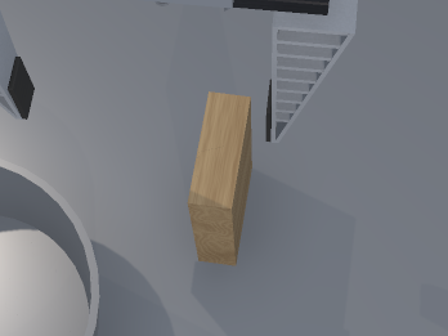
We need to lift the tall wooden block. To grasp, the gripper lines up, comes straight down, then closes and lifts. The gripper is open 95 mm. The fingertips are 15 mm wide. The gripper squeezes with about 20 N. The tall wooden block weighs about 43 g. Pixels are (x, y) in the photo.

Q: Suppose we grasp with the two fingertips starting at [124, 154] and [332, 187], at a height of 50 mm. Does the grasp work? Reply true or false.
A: true
